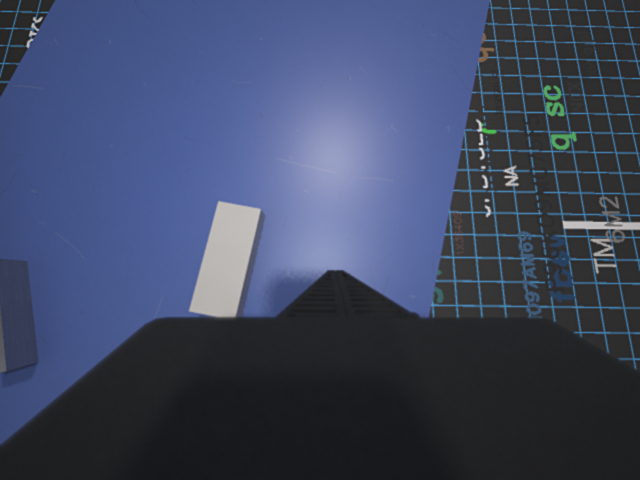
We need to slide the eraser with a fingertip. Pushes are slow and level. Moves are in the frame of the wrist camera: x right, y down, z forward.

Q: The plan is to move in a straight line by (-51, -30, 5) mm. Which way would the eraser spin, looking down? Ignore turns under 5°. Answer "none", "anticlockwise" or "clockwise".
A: anticlockwise

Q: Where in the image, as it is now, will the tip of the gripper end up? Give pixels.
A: (242, 223)

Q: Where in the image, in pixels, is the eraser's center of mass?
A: (230, 259)

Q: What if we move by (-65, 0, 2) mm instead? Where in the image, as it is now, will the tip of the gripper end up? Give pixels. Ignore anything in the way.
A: (214, 278)

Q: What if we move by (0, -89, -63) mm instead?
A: (347, 2)

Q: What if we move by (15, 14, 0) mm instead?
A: (363, 305)

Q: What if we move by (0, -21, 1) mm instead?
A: (335, 239)

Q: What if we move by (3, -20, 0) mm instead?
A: (340, 241)

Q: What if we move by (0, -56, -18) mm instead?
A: (337, 164)
